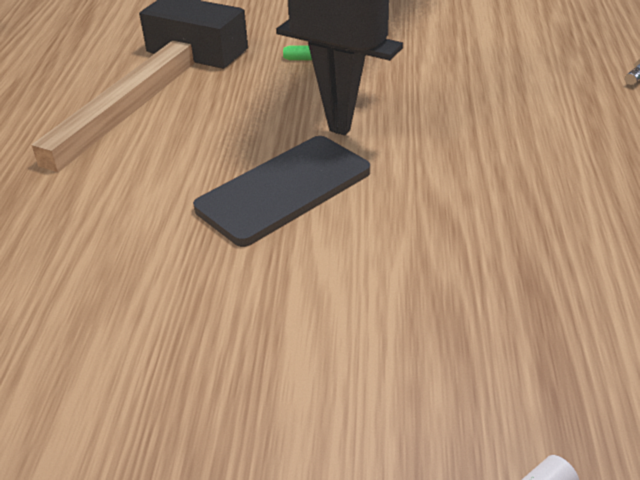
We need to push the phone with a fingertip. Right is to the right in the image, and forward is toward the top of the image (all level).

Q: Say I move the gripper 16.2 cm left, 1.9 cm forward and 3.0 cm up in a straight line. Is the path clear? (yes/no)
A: yes
